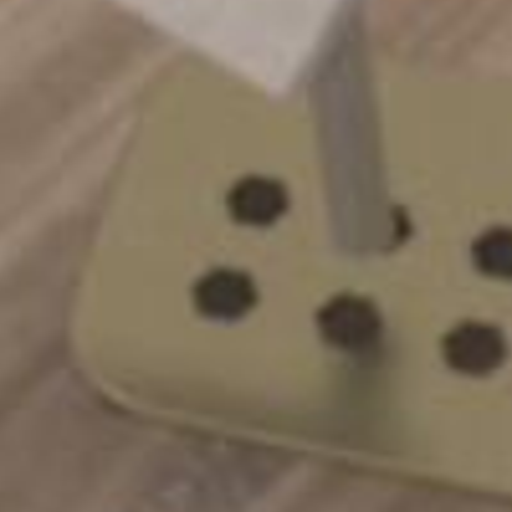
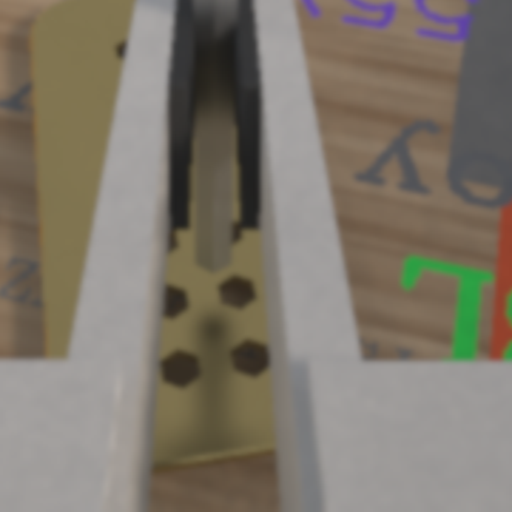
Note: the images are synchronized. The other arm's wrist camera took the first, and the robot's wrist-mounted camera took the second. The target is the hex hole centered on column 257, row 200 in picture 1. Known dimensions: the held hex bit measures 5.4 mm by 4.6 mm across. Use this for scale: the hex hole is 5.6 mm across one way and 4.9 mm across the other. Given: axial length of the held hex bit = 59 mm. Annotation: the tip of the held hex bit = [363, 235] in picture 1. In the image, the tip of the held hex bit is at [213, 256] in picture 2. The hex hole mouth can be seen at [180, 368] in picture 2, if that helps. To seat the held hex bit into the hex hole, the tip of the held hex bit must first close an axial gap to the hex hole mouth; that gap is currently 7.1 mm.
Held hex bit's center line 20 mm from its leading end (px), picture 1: [338, 65]
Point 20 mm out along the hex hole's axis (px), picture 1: [246, 41]
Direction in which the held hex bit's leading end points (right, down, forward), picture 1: [0.14, 0.60, 0.79]
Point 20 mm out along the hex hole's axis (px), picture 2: [178, 263]
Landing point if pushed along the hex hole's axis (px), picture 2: [213, 292]
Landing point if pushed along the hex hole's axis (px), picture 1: [365, 289]
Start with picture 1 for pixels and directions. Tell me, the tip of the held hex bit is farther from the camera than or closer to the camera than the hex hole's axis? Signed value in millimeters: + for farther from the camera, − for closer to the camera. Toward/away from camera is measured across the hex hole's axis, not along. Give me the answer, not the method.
-9
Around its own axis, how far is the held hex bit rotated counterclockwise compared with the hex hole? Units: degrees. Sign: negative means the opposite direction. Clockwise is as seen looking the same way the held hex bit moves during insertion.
-9.6
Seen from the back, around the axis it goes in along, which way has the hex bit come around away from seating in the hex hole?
Clockwise
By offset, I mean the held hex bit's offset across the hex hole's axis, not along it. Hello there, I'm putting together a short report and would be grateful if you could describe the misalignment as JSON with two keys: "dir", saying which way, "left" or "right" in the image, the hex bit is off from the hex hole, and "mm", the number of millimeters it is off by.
{"dir": "right", "mm": 8}
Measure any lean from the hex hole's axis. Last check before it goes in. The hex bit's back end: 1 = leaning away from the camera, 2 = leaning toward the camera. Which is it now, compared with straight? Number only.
1
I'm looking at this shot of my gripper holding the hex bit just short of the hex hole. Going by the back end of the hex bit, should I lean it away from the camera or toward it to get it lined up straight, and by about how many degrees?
Toward the camera, 1.9°
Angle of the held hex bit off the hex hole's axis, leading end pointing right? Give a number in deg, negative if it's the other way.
3.9
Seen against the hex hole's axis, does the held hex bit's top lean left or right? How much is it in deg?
Left, 3.9°
